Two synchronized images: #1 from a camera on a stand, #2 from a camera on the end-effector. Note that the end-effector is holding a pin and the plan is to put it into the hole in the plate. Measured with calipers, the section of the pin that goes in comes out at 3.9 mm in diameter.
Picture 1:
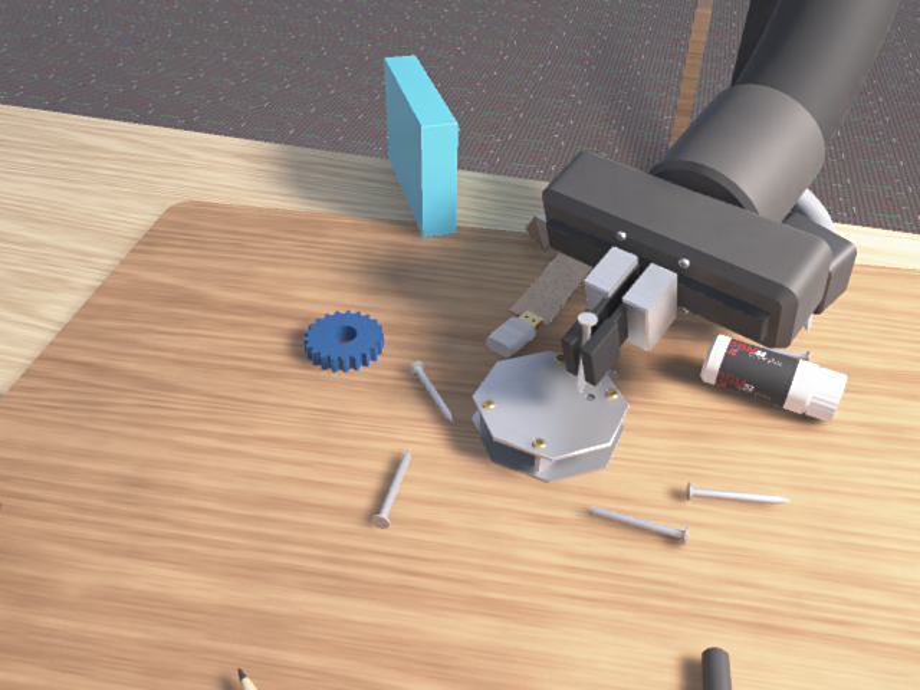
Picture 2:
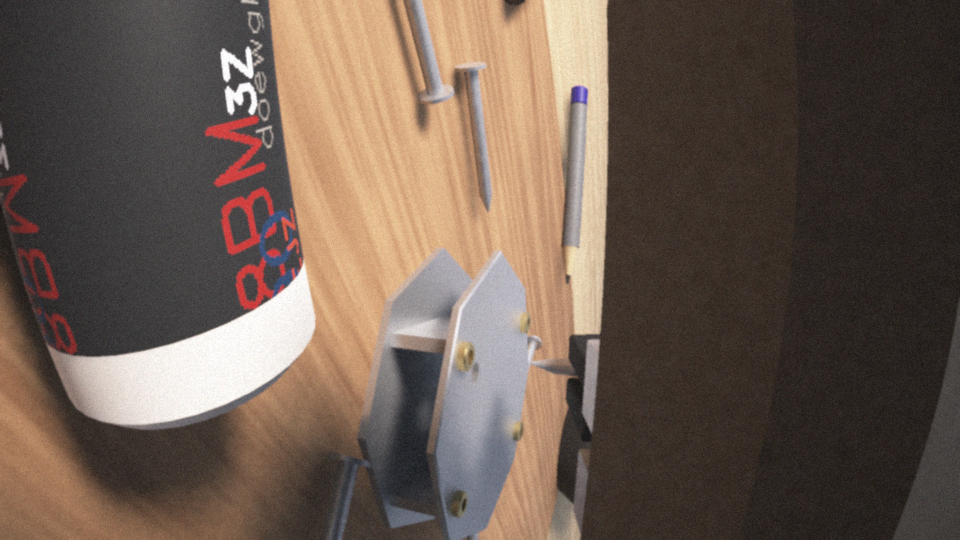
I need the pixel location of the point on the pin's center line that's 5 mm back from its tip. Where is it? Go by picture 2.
[551, 365]

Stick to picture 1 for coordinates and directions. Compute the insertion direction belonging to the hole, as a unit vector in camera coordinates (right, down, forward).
[-0.01, 0.77, 0.64]

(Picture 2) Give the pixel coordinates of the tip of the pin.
[531, 362]

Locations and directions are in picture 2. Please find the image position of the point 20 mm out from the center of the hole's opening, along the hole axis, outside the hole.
[563, 384]

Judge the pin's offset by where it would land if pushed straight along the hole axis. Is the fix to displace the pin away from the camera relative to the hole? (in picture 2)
No

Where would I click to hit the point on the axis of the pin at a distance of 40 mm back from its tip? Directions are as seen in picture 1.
[586, 327]

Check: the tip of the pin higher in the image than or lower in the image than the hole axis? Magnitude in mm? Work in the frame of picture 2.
Higher, 4.0 mm

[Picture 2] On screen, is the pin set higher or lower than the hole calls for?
higher

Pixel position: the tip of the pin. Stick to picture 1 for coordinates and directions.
[580, 393]

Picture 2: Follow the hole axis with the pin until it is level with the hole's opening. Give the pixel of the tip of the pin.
[489, 358]

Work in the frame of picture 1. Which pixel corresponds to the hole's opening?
[590, 397]

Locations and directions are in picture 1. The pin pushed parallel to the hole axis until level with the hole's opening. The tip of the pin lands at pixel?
[578, 408]

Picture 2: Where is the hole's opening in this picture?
[475, 373]
